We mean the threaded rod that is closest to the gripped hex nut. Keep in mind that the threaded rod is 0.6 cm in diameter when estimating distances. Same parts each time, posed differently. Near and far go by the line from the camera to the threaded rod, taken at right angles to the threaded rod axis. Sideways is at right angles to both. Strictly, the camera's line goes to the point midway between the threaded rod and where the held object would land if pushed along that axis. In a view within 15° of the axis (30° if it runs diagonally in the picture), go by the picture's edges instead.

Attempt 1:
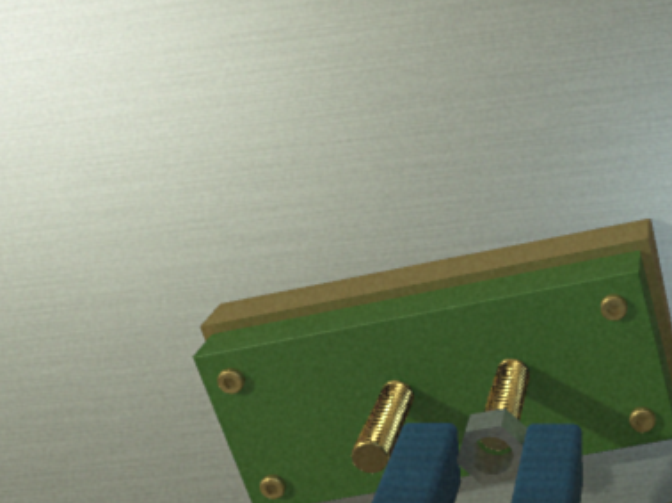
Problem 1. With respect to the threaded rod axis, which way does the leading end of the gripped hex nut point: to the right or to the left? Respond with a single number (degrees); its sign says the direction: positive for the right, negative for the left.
0

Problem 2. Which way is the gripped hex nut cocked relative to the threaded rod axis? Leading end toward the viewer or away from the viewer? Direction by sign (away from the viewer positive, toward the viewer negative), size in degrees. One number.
0

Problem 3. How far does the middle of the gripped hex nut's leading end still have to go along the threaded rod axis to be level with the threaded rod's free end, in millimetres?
0.5 mm

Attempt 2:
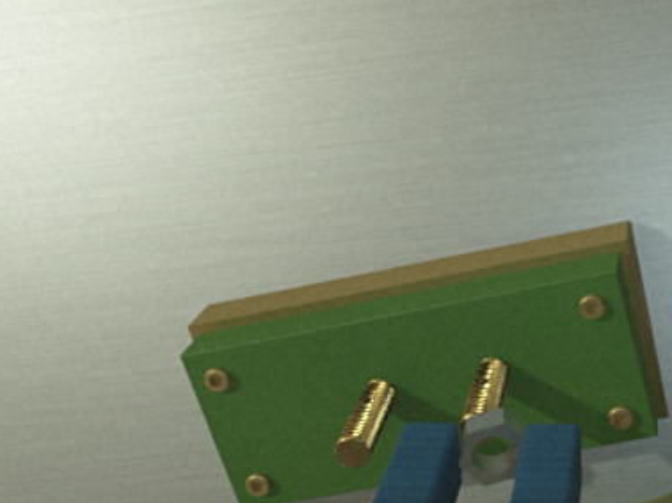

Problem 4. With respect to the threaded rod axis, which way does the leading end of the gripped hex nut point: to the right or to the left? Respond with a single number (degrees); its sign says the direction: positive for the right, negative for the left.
-10

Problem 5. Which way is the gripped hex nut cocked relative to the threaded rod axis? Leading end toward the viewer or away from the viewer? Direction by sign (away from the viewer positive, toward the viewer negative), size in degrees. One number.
4

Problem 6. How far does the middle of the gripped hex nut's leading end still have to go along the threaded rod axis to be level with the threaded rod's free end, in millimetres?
3.9 mm

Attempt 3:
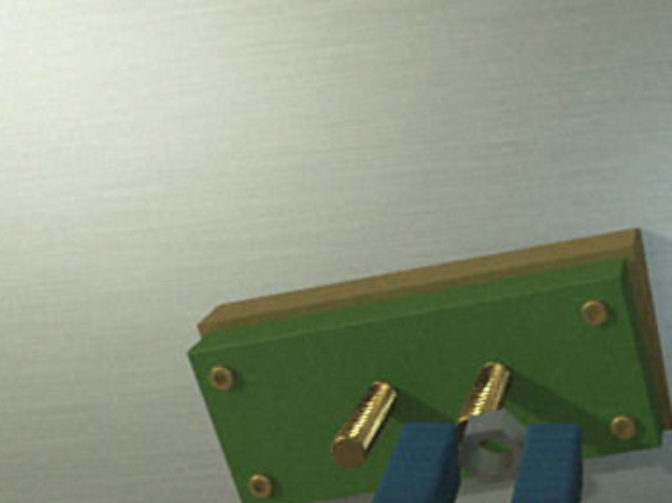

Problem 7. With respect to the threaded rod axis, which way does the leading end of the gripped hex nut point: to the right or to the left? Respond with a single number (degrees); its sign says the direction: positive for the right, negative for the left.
-5

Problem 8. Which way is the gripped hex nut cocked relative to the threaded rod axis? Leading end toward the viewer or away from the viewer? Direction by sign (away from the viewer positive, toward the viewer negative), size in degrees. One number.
-6

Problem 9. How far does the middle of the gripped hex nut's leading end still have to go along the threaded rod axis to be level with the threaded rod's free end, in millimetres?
1.9 mm

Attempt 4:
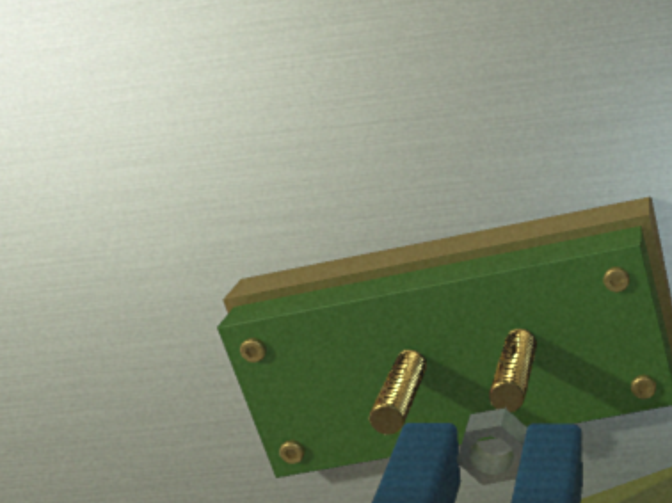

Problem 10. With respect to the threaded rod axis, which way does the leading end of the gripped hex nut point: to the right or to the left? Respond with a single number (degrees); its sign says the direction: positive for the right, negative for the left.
0

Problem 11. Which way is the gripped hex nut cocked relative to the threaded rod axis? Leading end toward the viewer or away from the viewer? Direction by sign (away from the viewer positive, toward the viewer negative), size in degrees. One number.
0

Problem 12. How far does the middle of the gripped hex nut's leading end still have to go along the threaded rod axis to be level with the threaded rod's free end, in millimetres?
11.2 mm

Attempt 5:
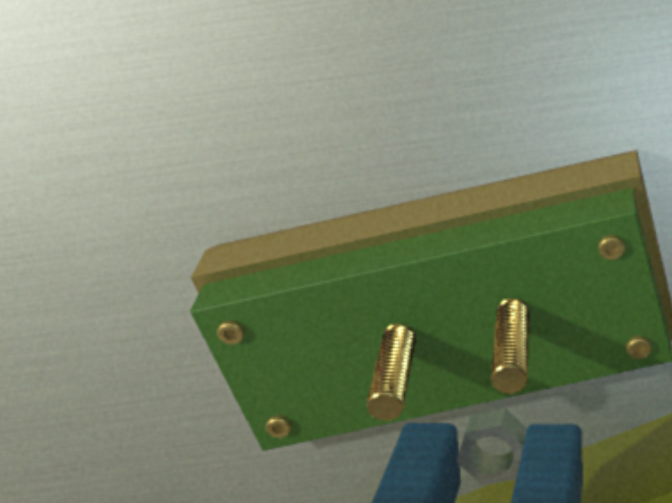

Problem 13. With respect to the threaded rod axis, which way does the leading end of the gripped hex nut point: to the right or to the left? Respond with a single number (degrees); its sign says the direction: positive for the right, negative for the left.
6

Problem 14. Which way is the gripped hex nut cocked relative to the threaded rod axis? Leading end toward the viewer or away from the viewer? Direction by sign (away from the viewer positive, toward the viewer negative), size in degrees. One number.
8

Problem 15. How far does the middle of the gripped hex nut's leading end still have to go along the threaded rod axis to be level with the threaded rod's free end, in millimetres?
9.3 mm

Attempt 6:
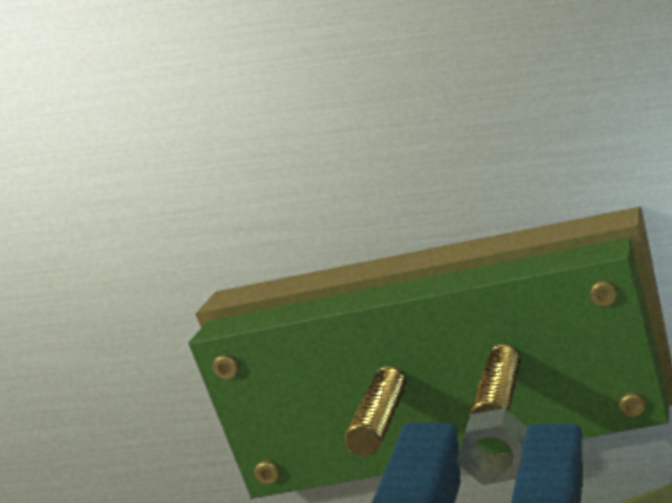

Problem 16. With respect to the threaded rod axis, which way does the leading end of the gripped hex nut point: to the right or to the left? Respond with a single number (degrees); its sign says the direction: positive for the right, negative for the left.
0

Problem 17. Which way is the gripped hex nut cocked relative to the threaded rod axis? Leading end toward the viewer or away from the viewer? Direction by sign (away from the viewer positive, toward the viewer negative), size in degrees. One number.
0

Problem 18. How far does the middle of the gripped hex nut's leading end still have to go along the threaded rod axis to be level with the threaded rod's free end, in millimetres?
3.4 mm
